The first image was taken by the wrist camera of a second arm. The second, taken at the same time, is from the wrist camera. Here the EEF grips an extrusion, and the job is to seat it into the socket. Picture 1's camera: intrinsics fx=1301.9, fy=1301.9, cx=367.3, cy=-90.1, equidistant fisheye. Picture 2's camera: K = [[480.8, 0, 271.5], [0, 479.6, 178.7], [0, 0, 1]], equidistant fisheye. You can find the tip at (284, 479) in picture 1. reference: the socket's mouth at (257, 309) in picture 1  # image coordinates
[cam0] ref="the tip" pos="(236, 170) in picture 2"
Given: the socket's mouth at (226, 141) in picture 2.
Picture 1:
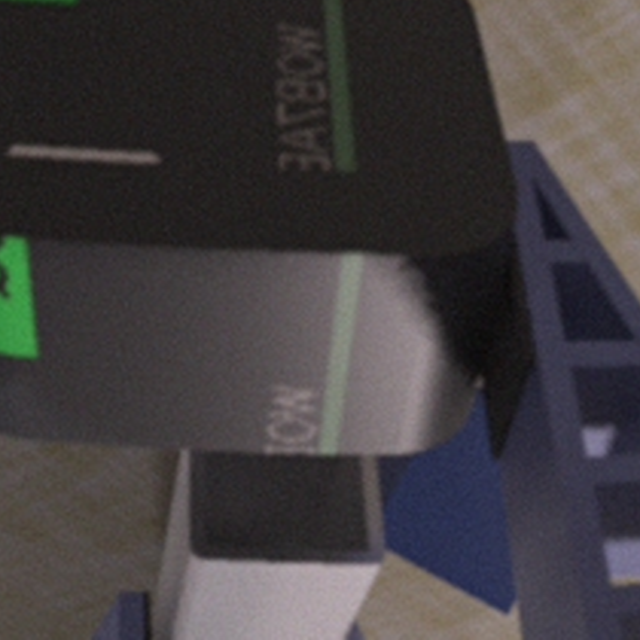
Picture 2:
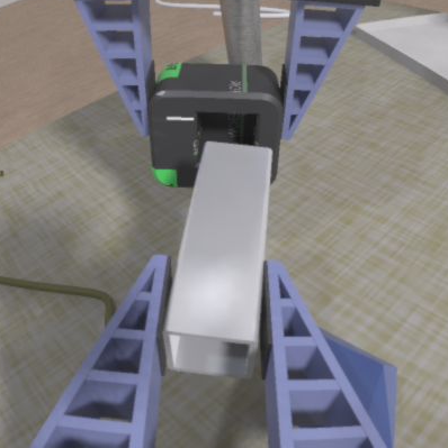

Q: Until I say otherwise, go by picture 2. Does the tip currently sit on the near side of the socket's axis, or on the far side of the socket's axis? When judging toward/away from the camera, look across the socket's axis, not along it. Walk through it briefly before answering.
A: Picture 2: tip at (236, 170), socket at (226, 141)
Picture 1: tip at (284, 479), socket at (257, 309)
Let g be the gap along the axis, d the offset away from picture 2's camera, and s the offset to the right in picture 2
s ≈ 3.7 mm
In picture 2 it looks 8.6 mm out along the axis: 0.52 g + 0.85 d - 0.02 s = 8.6
In picture 1 it looks 18.1 mm out along the axis: 0.68 g - 0.73 d - 0.04 s = 18.1
Solving: g = 22.8 mm, d = -3.7 mm
Final answer: Near side
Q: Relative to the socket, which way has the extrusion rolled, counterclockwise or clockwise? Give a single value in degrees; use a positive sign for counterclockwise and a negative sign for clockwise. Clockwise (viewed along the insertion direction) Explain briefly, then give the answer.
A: Across its tip, its midline runs from (204, 166) to (269, 173)
Matched to the socket, that would run from (204, 167) to (269, 172)
So it's rolled about 2° clockwise
Final answer: -2
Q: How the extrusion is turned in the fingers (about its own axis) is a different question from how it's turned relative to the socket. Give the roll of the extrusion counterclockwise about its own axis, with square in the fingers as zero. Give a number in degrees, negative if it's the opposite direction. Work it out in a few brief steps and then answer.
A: Across its tip, its midline runs from (204, 166) to (269, 173)
Square in the fingers, that would run from (204, 166) to (269, 173)
So it's rolled about 0°
Final answer: 0
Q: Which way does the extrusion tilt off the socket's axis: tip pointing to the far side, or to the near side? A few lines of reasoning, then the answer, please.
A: If it were straight, the extrusion would be seen about 35° from end-on
It's seen about 42° from end-on
Its rear end leans 42 - 35 = 7° to the far side, so its tip points to the near side
Final answer: Near side
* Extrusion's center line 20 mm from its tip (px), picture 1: (260, 558)
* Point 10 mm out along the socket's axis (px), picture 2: (225, 157)
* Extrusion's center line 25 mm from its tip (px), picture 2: (227, 231)
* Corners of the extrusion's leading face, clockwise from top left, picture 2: (204, 140), (272, 148), (266, 196), (203, 189)
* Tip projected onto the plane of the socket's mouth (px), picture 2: (237, 132)
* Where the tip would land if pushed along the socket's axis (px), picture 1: (297, 339)
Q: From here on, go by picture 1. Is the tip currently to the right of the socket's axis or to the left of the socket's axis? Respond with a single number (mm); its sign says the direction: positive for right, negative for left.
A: 3.9
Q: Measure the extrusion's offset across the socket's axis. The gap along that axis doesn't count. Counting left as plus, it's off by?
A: -3.9 mm
